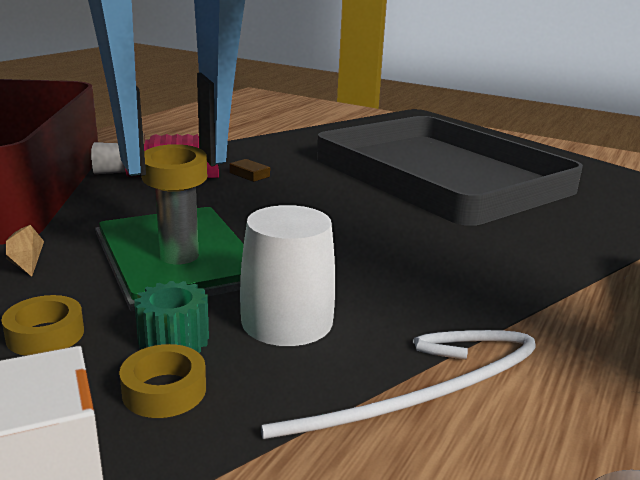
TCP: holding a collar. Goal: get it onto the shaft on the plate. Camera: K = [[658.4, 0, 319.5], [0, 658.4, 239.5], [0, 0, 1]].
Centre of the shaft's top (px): [175, 184]
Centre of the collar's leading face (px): [174, 177]
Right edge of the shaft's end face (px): [195, 183]
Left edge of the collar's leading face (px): [141, 178]
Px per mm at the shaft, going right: 2.1
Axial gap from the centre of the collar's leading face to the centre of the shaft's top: 3.6 mm
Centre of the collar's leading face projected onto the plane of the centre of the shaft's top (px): [175, 184]
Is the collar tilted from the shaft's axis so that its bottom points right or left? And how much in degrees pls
0°
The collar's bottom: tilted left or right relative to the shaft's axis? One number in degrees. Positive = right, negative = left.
0
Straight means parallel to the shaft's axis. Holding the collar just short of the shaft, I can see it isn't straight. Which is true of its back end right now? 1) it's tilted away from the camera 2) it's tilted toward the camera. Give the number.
2
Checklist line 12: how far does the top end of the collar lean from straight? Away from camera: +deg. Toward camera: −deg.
-4°
